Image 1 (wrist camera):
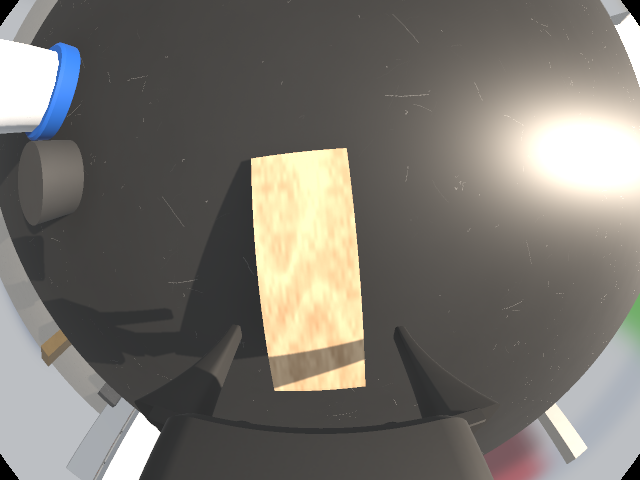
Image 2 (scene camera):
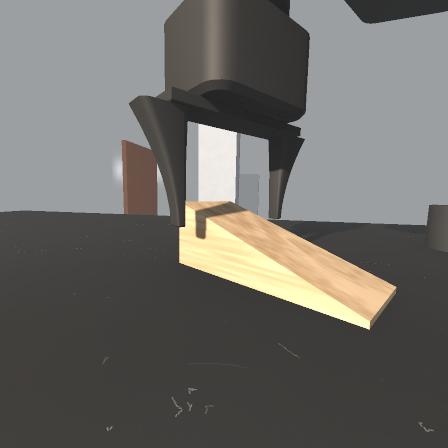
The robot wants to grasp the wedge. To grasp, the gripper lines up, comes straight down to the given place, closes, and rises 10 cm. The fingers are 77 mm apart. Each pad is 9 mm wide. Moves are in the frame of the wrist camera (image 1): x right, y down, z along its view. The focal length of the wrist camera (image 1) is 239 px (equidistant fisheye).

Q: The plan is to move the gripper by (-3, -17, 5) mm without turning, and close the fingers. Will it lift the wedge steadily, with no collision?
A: Yes.
